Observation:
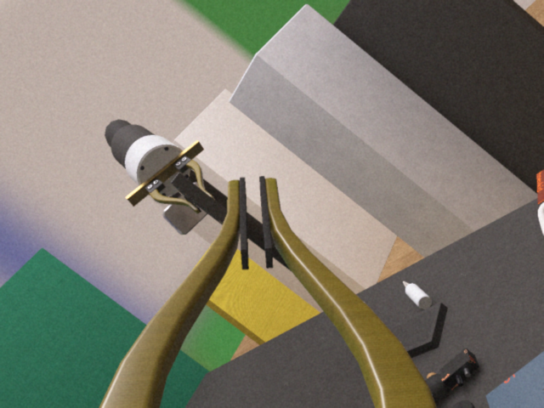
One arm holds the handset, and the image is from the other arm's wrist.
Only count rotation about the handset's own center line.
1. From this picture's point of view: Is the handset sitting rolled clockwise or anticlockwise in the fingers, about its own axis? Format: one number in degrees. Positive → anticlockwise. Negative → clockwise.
+11
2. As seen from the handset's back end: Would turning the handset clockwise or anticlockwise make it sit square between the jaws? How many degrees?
anticlockwise, 11°
